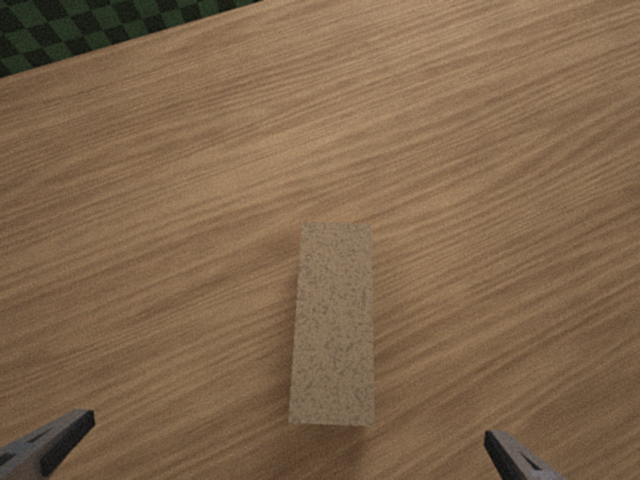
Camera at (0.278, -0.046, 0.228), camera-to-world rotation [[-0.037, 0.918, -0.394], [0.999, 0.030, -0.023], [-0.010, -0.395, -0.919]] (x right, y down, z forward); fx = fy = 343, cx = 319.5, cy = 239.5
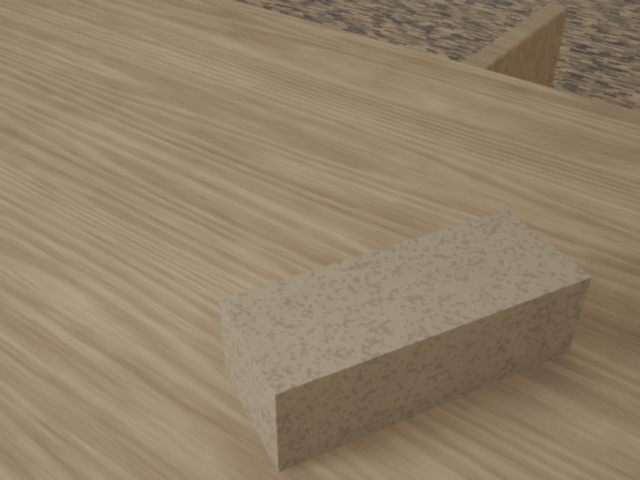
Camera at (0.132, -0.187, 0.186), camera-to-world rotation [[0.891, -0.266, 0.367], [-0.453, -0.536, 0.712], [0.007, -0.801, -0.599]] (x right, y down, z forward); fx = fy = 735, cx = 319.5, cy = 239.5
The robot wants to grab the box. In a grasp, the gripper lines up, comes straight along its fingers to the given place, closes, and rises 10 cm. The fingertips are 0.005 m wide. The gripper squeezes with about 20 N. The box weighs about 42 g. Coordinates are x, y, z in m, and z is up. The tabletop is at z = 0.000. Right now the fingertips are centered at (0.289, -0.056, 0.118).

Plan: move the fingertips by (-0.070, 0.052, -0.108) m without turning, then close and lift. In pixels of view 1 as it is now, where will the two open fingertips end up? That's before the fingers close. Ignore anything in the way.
(306, 286) and (477, 293)

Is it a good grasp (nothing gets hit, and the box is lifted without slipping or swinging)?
No
